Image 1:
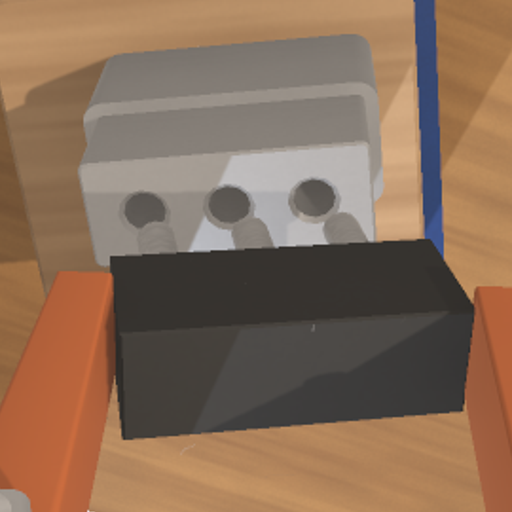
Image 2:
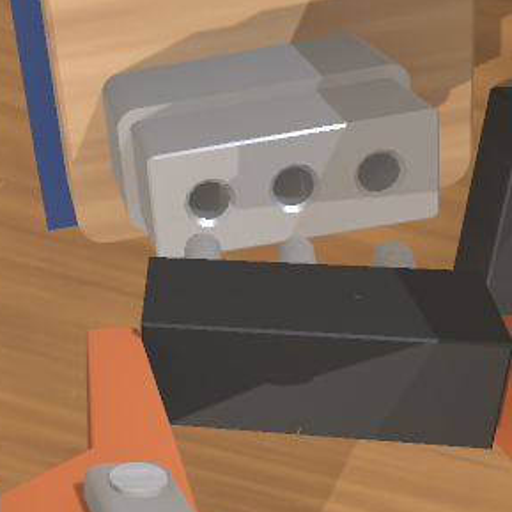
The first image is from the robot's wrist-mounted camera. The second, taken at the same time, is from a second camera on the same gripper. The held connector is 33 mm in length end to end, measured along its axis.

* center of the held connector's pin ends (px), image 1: (249, 233)
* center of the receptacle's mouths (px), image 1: (229, 207)
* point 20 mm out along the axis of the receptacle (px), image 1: (220, 281)
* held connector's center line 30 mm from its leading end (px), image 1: (295, 360)
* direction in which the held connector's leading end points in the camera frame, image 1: [-0.19, -0.45, 0.88]
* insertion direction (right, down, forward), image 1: [0.01, -0.48, 0.88]
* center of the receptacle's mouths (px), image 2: (294, 188)
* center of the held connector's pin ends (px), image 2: (295, 252)
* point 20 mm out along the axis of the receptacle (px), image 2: (337, 244)
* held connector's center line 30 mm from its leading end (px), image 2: (313, 372)
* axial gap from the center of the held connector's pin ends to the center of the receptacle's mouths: 13.9 mm
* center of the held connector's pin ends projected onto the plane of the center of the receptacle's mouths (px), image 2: (269, 213)
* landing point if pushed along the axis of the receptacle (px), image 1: (253, 184)

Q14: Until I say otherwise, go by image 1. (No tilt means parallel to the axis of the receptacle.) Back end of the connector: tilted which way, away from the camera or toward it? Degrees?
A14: Toward the camera, 3°

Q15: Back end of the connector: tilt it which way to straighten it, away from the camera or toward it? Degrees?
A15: Away from the camera, 3°

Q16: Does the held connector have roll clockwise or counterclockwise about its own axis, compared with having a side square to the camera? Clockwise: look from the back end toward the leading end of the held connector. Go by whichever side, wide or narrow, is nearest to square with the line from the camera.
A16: clockwise

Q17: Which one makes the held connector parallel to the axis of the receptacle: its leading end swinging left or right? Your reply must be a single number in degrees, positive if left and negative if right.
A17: -11

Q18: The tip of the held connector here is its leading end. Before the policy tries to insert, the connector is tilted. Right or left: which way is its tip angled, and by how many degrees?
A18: Left, 11 degrees

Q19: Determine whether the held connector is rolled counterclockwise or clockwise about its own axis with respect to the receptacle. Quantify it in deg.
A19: clockwise, 8°

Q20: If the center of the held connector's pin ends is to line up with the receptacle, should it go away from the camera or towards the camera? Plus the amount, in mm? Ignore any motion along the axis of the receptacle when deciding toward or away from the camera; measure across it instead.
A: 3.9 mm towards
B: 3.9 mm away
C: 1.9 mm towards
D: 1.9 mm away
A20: B

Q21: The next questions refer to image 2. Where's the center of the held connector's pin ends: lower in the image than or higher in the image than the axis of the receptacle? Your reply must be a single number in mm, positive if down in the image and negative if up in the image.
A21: +3.9

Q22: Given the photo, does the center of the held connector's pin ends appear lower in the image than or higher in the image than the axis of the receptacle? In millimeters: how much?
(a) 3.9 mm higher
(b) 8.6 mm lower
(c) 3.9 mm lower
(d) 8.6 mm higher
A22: c
